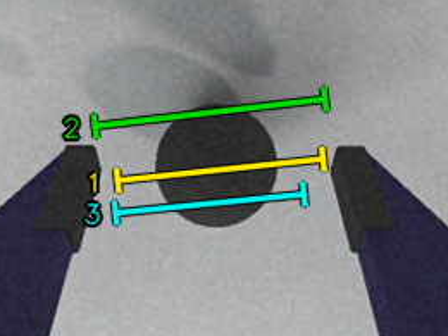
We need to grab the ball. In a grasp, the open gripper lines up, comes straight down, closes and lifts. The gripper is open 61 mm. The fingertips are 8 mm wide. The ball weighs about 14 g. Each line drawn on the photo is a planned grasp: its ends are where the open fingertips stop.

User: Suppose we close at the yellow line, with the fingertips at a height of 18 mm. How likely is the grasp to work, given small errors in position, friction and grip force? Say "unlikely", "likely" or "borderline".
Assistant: likely
